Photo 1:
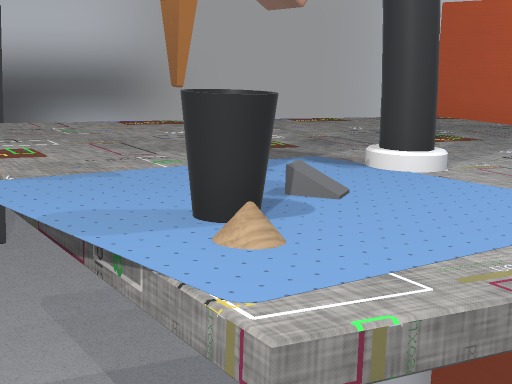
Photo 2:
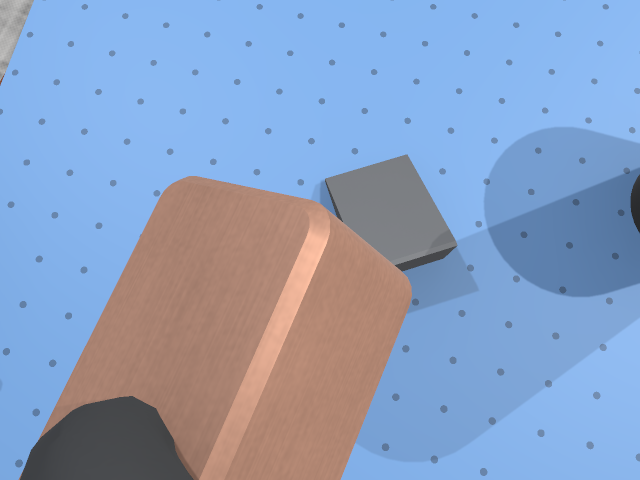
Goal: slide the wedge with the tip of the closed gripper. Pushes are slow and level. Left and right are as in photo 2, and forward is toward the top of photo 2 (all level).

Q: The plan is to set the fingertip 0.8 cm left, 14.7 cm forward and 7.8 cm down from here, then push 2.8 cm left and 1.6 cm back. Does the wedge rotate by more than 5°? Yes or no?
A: Yes
